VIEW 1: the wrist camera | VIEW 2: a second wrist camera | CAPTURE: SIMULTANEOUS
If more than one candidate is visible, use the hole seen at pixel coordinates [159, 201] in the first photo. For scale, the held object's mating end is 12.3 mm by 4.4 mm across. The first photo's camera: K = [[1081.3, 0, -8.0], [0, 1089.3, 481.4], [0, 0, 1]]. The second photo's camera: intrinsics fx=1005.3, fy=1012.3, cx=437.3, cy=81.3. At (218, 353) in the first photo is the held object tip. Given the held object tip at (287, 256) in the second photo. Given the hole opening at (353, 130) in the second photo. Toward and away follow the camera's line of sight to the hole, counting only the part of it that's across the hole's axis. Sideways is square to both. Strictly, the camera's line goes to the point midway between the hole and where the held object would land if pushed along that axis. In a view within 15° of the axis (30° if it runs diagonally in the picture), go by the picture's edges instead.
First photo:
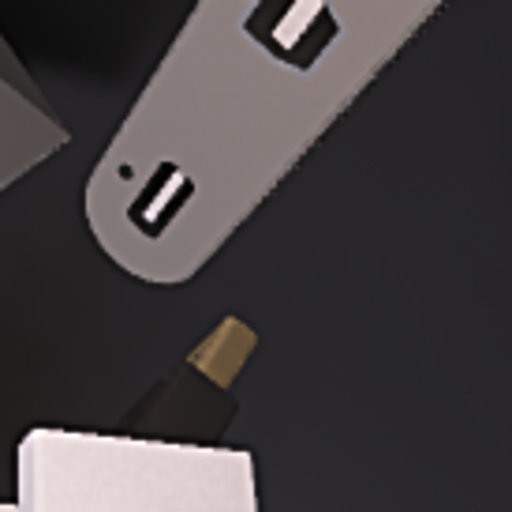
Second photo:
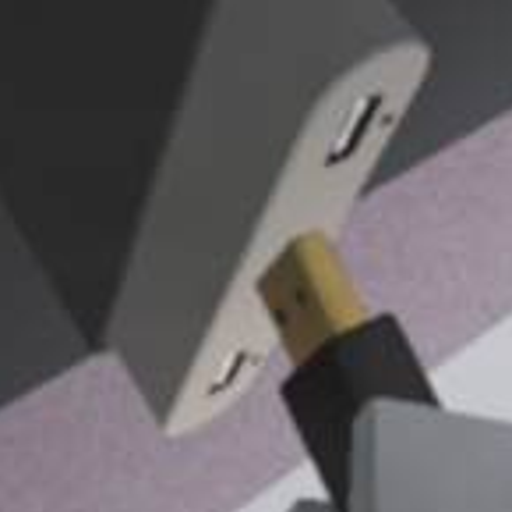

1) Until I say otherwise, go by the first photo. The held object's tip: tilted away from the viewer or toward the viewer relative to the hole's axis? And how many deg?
Away, 9°

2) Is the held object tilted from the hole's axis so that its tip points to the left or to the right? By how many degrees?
Left, 4°

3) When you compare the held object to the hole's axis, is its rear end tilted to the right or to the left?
Right
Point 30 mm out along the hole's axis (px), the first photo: (6, 355)
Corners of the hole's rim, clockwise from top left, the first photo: (165, 155), (198, 186), (153, 242), (123, 215)
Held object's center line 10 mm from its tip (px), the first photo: (181, 407)
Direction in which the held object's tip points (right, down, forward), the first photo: [0.52, -0.66, 0.54]
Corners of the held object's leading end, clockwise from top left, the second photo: (290, 237), (326, 225), (284, 273), (250, 286)
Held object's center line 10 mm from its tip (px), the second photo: (329, 341)
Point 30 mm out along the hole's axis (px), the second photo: (509, 329)
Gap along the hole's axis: 11 mm
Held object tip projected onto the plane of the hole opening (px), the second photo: (233, 179)
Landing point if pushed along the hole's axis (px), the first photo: (267, 296)

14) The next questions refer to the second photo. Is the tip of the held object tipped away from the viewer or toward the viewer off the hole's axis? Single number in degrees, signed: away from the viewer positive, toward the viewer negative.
-5

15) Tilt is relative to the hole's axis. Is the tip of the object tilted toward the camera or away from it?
toward
